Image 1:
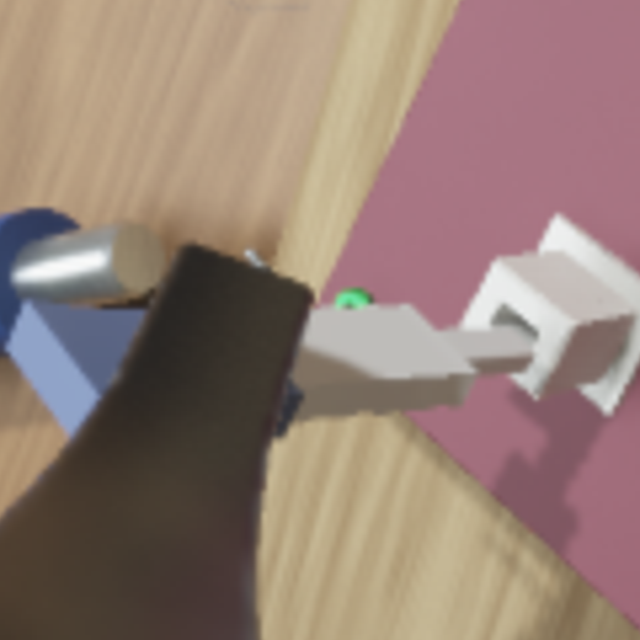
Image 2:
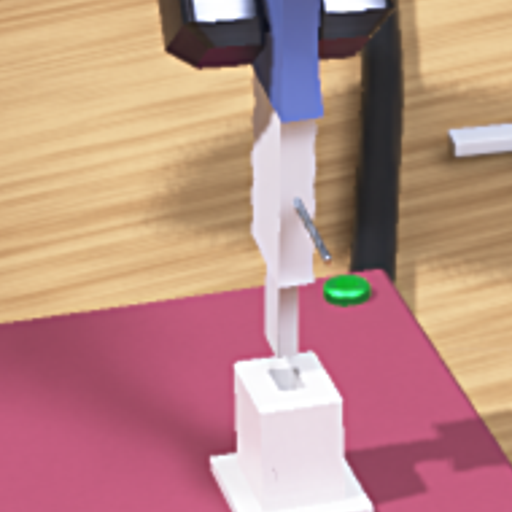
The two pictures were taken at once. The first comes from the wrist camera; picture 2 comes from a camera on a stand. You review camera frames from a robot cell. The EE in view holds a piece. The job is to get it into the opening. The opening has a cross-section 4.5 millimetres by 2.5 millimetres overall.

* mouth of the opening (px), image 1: (513,328)
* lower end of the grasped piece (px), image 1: (517,349)
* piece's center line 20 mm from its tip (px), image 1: (325,361)
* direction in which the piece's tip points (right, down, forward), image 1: [0.65, 0.09, 0.76]
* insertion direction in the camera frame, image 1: [0.55, 0.01, 0.83]
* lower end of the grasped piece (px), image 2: (281,345)
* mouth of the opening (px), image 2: (287,378)
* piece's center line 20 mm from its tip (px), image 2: (283,152)
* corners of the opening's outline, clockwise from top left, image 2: (267,369), (294,365), (307,387), (280,391)
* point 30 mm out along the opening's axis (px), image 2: (277,63)
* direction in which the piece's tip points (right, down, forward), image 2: [-0.01, 0.88, 0.47]
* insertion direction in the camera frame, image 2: [0.02, 0.94, 0.35]
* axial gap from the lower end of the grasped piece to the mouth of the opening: 2 mm
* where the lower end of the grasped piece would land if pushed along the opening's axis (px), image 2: (282,366)
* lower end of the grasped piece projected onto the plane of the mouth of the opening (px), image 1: (532,345)
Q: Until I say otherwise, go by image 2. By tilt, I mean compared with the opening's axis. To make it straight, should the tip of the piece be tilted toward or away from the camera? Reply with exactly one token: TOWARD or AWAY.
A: TOWARD
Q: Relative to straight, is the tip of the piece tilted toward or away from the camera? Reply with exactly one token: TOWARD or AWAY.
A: AWAY
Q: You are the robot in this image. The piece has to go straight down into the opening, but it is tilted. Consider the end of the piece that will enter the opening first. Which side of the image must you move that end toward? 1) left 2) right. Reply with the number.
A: 2
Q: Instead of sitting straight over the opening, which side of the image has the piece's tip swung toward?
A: Left
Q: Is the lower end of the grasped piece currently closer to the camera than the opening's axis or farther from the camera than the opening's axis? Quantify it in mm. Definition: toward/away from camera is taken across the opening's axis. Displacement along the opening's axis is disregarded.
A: 2 mm farther
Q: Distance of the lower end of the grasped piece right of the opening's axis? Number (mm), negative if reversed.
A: 0
